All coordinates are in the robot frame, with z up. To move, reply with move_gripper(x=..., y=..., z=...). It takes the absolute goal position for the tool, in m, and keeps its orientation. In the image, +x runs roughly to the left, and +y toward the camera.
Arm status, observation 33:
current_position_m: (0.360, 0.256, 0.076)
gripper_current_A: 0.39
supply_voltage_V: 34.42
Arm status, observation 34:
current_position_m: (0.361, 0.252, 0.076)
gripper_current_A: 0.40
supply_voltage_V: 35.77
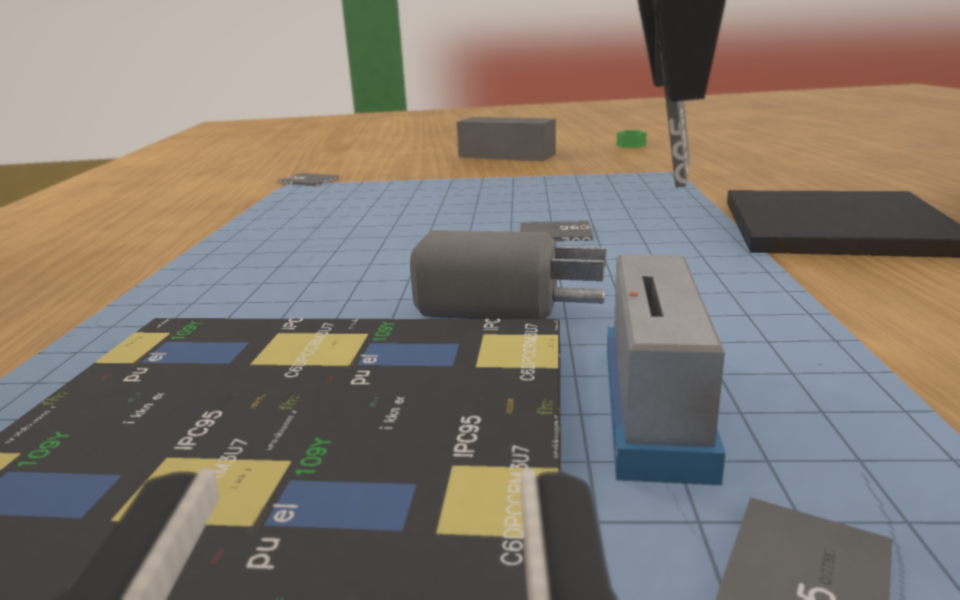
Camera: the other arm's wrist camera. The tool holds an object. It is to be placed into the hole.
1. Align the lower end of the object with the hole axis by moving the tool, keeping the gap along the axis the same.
move_gripper(x=0.366, y=0.250, z=0.076)
